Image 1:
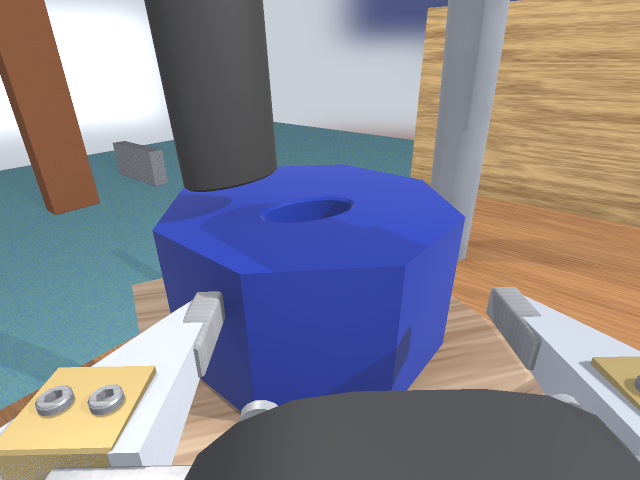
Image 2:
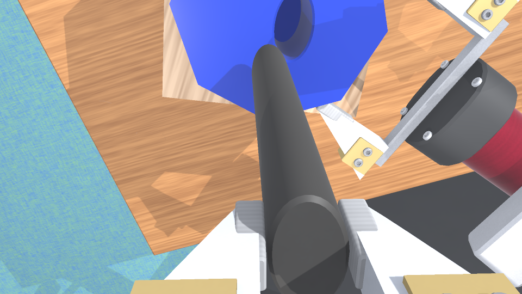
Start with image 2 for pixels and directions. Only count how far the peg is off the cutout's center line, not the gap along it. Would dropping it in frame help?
No
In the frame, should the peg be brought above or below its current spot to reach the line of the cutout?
Above
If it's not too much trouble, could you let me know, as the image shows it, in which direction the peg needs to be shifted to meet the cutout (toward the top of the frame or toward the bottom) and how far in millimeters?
Toward the top of the frame, 21 mm
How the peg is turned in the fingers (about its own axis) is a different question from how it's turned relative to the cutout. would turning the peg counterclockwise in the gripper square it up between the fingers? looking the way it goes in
no
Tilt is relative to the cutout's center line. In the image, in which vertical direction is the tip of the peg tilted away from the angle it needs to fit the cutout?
Up
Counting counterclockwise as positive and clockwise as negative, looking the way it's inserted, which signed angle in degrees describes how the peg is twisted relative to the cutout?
12.8°
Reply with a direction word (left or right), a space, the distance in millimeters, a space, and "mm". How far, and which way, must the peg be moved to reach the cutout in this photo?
right 11 mm
